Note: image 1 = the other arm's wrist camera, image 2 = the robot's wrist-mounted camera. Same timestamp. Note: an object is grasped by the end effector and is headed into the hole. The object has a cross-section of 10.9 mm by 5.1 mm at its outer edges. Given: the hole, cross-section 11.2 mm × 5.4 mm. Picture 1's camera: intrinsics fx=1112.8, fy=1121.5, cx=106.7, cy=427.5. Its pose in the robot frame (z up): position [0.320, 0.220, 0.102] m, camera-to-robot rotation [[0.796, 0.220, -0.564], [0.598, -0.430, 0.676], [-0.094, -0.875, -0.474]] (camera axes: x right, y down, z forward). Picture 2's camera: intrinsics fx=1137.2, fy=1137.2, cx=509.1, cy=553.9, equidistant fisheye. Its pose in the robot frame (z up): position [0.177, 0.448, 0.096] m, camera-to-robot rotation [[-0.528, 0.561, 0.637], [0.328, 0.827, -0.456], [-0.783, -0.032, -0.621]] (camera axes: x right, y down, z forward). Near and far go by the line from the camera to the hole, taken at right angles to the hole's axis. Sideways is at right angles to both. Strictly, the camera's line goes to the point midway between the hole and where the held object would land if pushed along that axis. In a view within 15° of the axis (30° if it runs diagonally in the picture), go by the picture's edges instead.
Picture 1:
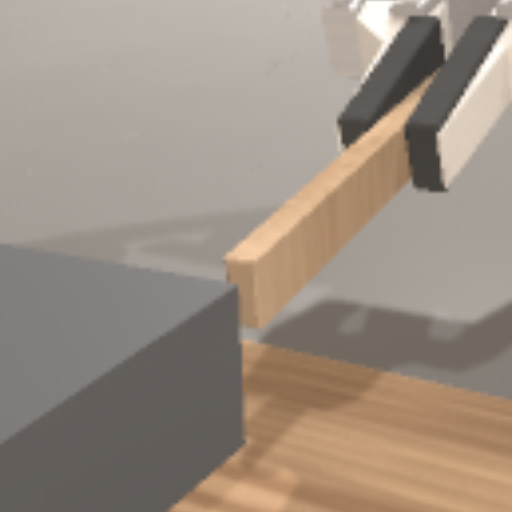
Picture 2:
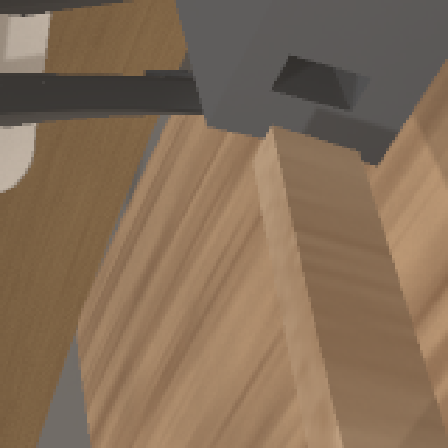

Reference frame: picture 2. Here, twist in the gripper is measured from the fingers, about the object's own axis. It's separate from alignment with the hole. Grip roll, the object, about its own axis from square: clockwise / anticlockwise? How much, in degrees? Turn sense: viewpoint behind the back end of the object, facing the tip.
0°
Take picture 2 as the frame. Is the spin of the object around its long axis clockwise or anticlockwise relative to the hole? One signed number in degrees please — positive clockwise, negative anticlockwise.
0
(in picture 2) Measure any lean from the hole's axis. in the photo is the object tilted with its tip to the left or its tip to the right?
right
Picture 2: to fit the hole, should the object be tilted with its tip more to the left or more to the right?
left
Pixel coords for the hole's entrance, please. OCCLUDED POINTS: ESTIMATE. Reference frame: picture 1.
(182, 346)
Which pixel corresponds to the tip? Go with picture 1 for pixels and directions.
(242, 294)
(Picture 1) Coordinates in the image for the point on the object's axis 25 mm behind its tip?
(317, 223)
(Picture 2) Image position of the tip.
(305, 154)
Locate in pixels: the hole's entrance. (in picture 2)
(321, 83)
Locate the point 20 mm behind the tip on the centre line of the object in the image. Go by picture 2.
(333, 266)
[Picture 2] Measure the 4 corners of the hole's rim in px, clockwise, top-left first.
(289, 54), (371, 78), (351, 111), (270, 90)
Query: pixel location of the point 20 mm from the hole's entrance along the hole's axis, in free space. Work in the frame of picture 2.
(362, 187)
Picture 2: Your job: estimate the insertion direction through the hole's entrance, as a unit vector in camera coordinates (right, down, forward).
[-0.33, -0.83, 0.46]
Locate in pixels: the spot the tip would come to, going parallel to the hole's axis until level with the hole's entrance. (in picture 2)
(284, 93)
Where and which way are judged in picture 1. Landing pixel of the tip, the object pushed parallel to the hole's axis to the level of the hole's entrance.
(196, 325)
